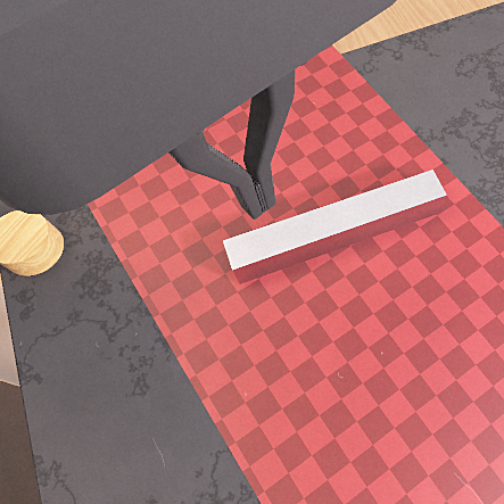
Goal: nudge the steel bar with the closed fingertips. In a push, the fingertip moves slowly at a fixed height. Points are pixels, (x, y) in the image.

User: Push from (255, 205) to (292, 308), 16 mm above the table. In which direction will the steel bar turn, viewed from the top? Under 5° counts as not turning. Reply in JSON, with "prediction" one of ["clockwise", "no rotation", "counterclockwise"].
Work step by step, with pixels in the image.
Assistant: In the image, it goes mostly down.
The center of mass is at (338, 226).
The push's line passes left of the center of mass.
Pushing down, left of the center of mass, turns it counterclockwise.
Answer: {"prediction": "counterclockwise"}
